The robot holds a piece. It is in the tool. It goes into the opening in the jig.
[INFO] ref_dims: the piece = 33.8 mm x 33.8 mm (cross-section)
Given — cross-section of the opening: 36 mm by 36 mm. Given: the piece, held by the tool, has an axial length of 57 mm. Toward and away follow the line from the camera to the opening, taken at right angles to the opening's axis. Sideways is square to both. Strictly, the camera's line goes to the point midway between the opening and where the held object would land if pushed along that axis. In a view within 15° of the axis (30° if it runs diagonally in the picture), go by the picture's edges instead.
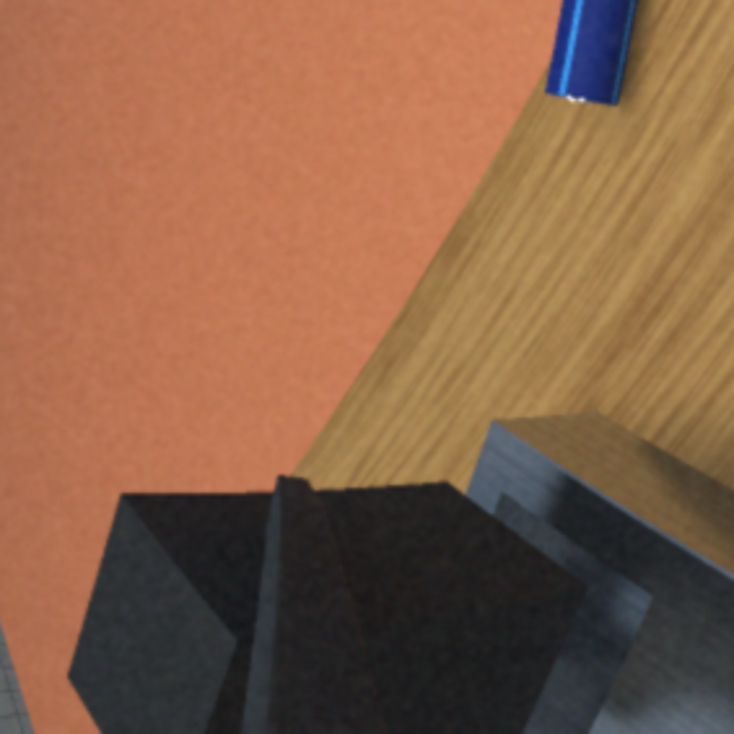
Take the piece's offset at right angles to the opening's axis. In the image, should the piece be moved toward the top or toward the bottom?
Bottom
